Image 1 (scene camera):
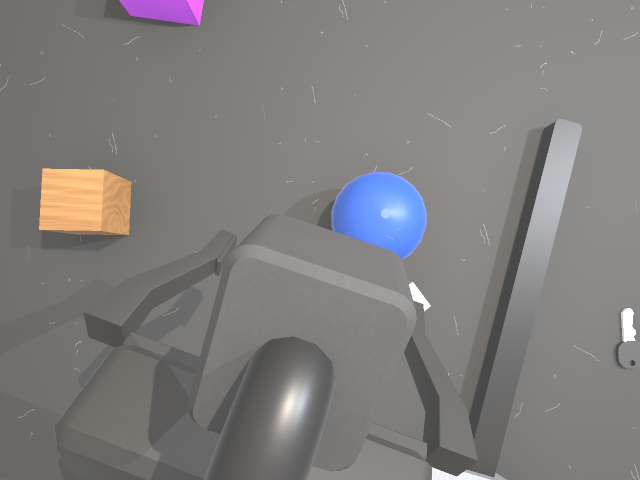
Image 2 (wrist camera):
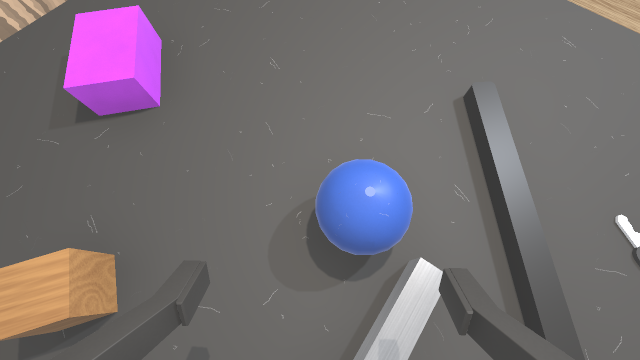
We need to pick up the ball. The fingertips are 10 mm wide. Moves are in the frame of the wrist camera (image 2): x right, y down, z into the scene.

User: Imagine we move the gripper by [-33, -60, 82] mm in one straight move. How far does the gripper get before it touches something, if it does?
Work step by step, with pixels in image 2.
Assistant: Path of the gripper's tip: [323, 275] to [271, 140]
Height above the table: 91 mm to 36 mm
After 58 mm, a finger hits the ball at [374, 193].
Answer: About 58 mm
